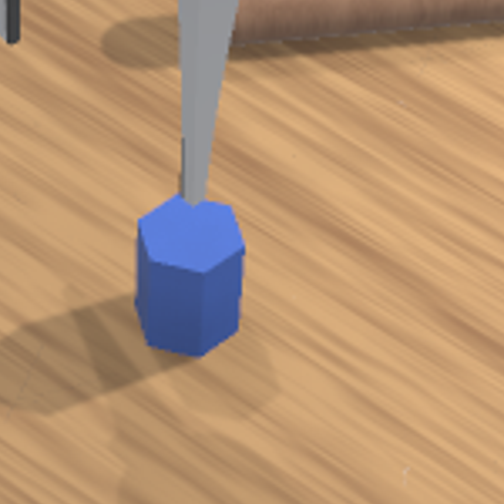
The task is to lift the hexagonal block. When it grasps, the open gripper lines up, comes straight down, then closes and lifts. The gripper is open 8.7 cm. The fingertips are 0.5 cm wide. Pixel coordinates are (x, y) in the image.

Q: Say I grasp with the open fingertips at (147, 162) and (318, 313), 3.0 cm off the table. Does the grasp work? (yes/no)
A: no
